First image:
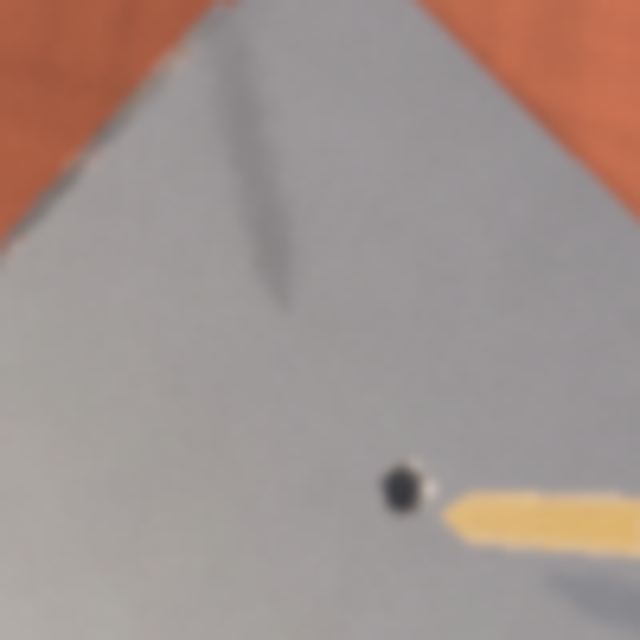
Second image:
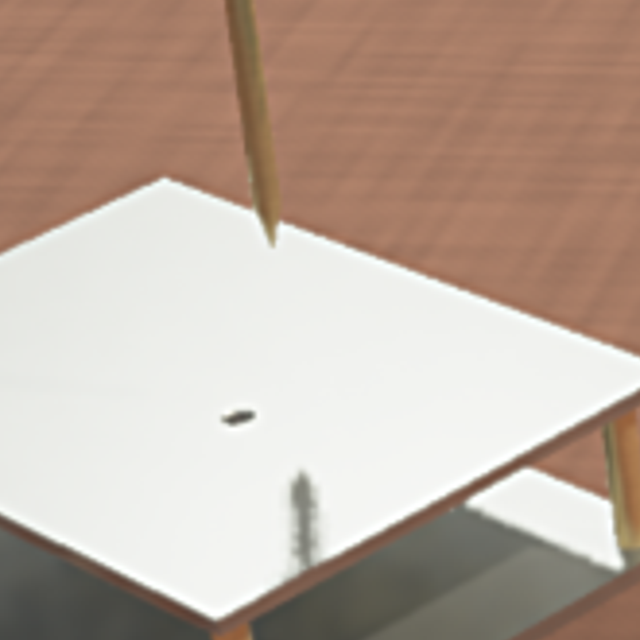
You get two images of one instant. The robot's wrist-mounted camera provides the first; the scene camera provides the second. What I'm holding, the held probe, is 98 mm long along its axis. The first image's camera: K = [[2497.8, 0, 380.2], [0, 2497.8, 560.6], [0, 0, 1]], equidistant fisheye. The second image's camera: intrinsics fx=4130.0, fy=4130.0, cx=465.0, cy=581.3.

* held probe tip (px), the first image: [444, 515]
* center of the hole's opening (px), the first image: [406, 489]
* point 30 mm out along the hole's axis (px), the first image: [568, 436]
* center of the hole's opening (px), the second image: [238, 417]
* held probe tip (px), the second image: [273, 247]
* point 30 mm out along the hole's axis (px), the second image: [204, 217]
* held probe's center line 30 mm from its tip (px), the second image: [243, 28]
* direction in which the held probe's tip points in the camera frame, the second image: [0.11, 0.93, 0.36]
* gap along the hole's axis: 2.24 cm
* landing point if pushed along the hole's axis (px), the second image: [296, 395]
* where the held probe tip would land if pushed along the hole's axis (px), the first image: [332, 548]
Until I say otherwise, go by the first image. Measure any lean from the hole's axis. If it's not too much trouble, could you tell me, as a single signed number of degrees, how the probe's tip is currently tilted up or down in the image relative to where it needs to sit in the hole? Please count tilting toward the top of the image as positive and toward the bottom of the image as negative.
+9°
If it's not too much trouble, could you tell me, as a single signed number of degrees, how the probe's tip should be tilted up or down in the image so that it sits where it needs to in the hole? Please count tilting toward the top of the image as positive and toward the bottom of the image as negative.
-9°
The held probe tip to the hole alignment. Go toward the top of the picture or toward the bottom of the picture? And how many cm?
up, 0.30 cm
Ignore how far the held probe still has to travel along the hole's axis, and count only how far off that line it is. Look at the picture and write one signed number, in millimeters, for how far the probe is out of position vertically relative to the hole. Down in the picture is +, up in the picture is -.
+3.0 mm
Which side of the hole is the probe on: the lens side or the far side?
the lens side
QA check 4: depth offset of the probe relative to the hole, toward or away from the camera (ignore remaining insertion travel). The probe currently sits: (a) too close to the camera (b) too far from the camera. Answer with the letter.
a
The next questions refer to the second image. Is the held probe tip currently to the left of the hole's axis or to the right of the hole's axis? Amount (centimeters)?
right, 0.83 cm
